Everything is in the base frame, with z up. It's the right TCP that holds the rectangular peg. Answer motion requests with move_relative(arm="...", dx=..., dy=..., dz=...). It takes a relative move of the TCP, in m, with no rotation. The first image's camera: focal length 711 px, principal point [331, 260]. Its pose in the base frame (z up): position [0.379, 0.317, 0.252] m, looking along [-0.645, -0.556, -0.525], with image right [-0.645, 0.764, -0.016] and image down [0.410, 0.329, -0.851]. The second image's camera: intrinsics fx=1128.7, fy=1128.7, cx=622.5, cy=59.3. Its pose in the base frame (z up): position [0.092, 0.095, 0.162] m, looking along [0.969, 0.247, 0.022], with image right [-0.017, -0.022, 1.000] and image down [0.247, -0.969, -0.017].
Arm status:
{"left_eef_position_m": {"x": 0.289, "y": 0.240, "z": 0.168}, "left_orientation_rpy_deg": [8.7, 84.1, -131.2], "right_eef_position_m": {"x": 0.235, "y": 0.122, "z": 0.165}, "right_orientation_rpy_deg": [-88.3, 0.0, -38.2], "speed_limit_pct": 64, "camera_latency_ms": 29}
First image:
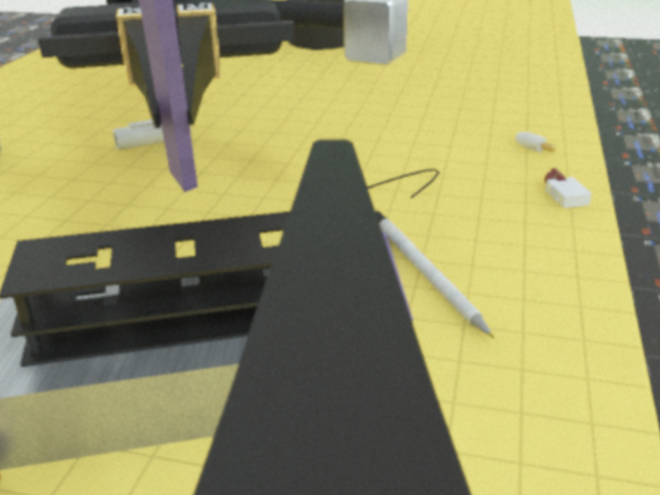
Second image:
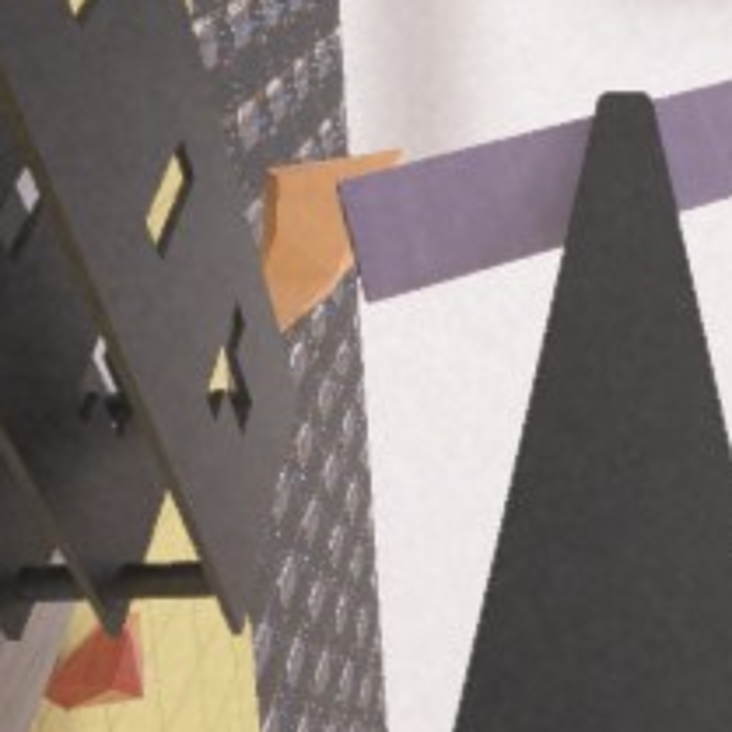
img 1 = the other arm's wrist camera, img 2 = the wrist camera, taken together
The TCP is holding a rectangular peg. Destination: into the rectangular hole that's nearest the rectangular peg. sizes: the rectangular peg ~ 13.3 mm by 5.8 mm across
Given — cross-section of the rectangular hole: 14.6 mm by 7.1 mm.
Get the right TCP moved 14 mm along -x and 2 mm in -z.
move_relative(arm="right", dx=-0.014, dy=0.000, dz=-0.002)
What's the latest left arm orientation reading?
[8.7, 84.1, -131.2]
